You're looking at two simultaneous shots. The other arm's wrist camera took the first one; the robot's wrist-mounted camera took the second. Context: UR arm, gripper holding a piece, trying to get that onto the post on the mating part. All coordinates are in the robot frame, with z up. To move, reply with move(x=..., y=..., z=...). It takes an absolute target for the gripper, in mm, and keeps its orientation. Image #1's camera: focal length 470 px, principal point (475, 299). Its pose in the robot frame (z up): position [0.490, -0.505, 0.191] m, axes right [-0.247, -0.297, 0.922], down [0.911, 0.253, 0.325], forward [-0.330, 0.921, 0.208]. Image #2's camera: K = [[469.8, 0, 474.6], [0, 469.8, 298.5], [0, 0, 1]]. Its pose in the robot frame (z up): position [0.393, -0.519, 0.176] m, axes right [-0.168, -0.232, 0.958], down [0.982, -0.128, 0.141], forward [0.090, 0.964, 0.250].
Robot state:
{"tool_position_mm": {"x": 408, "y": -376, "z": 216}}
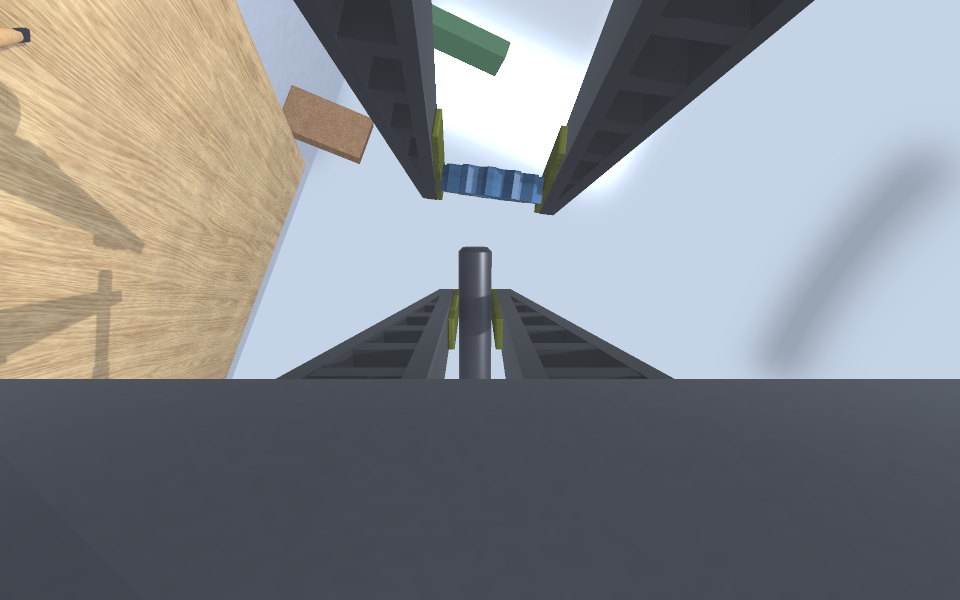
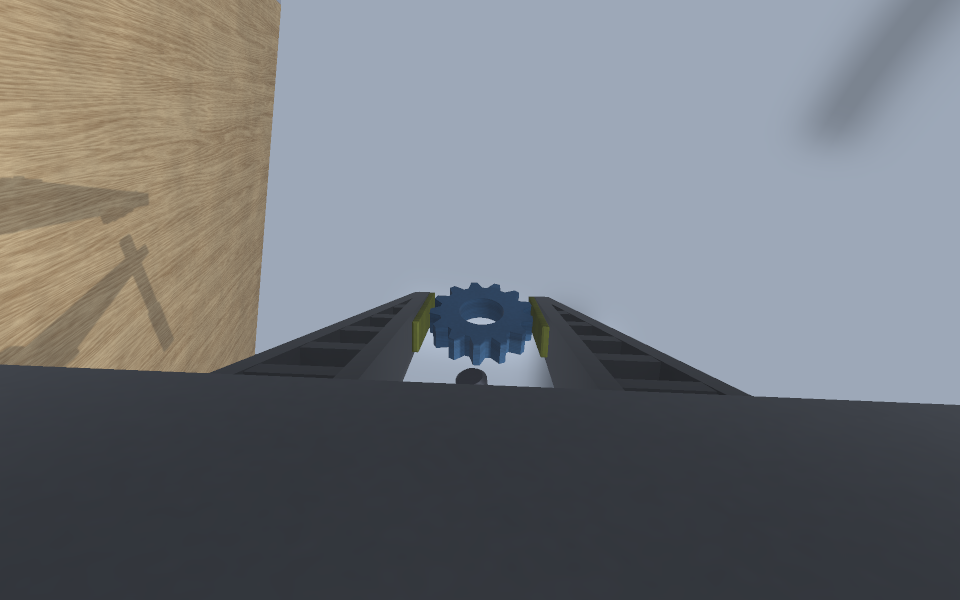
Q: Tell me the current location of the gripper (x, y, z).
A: {"x": 408, "y": -376, "z": 216}
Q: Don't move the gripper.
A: move(x=408, y=-376, z=216)
